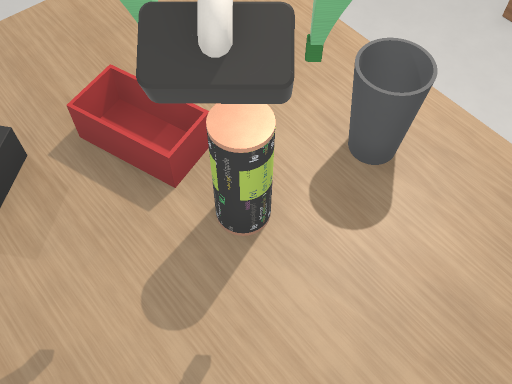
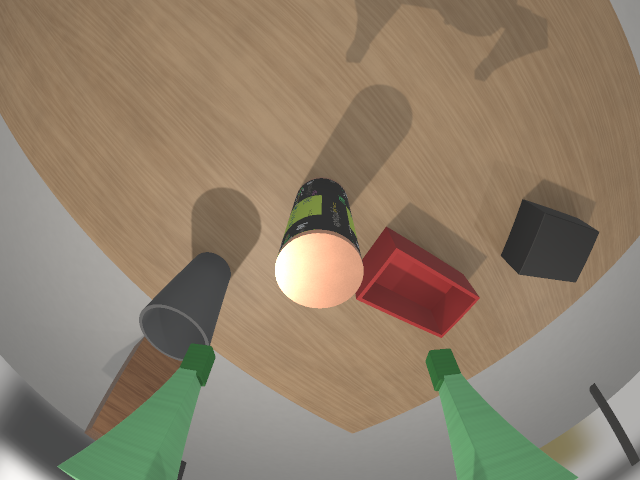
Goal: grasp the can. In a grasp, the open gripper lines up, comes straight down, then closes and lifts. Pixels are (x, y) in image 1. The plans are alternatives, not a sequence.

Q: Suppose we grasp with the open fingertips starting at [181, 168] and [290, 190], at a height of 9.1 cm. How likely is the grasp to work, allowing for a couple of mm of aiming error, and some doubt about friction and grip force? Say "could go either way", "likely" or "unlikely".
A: unlikely

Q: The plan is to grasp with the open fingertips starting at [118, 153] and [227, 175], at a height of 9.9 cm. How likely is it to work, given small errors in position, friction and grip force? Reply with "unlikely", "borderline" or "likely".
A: unlikely

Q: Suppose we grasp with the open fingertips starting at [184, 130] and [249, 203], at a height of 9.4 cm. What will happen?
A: It slips out as the fingers close.

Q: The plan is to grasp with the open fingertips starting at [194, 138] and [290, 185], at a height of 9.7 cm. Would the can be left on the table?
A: No.

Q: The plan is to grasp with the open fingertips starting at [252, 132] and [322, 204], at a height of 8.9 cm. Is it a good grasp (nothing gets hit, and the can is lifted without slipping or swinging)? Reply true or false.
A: false

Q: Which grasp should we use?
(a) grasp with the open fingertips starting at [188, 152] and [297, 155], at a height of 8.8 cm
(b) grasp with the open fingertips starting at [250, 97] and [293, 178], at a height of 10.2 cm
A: (a)
